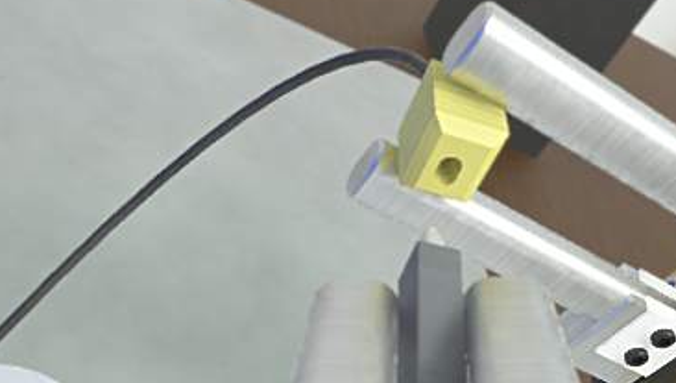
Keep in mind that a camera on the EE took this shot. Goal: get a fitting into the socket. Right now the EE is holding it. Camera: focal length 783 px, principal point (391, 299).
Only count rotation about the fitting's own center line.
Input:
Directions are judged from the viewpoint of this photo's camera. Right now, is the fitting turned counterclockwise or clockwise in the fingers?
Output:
clockwise
